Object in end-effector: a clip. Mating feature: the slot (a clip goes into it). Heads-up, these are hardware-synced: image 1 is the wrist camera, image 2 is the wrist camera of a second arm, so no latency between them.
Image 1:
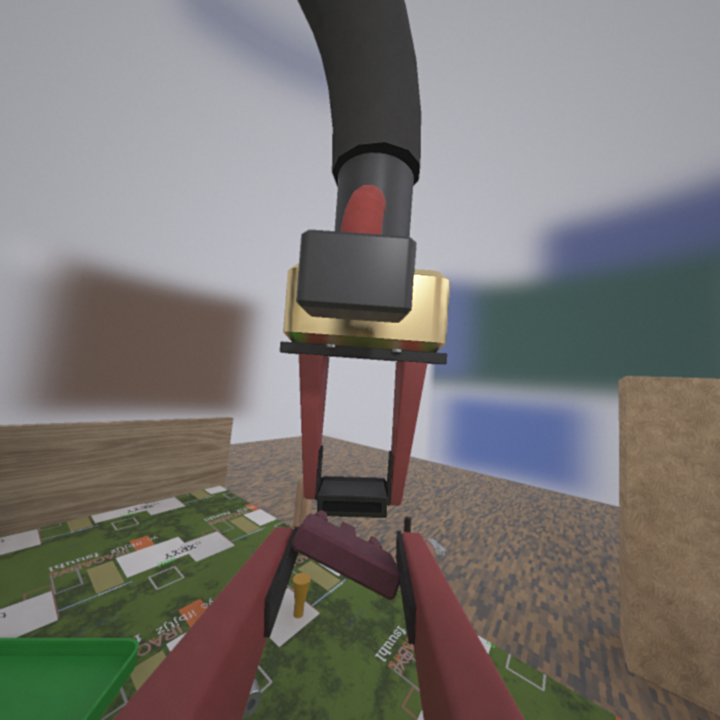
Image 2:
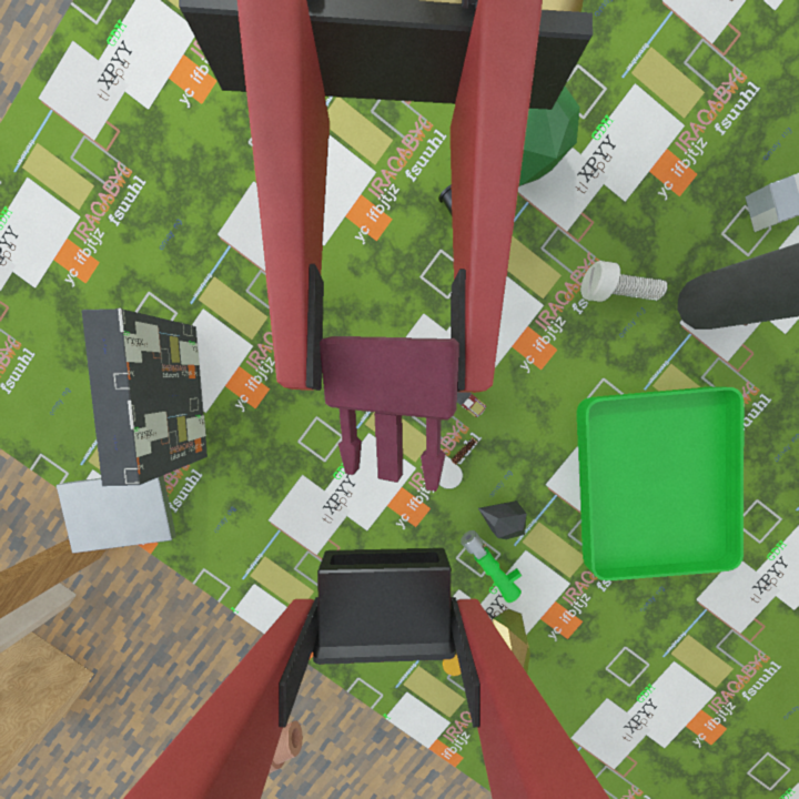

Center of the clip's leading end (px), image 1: (346,529)
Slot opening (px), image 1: (352,506)
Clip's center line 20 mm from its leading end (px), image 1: (346,544)
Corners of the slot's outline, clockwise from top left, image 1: (322,500), (382,502), (381,512), (321,511)
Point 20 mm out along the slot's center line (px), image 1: (350,528)
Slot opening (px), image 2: (385,558)
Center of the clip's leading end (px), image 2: (390,478)
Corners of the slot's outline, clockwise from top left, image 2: (332,554), (437,552), (440,562), (329,565)
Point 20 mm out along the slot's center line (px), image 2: (385,484)
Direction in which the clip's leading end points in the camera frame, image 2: [0.02, 0.95, 0.32]
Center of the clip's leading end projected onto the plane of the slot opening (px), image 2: (390,560)
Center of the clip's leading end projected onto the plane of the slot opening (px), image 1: (349,504)

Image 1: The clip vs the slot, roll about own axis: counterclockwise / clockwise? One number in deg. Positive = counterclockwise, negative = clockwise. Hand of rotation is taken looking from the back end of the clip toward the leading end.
-23

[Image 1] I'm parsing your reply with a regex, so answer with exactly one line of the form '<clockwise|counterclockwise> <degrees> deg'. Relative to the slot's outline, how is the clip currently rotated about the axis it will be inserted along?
clockwise 23 deg

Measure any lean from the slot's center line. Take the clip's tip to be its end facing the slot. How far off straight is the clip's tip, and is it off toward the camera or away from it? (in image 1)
15°, away from the camera

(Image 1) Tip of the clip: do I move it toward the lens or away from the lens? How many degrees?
Toward the lens, 15°

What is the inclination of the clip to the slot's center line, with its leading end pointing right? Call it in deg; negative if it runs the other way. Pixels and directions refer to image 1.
-1

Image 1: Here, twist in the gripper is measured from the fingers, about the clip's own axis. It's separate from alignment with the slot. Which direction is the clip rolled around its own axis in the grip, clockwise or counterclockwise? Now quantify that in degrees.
22° clockwise

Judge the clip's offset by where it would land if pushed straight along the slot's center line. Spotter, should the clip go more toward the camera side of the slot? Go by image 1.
No

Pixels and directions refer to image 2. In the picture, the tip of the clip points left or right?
right

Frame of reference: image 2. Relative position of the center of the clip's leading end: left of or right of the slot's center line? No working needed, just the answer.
Right

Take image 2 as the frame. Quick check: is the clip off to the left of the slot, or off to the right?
It's off to the right.
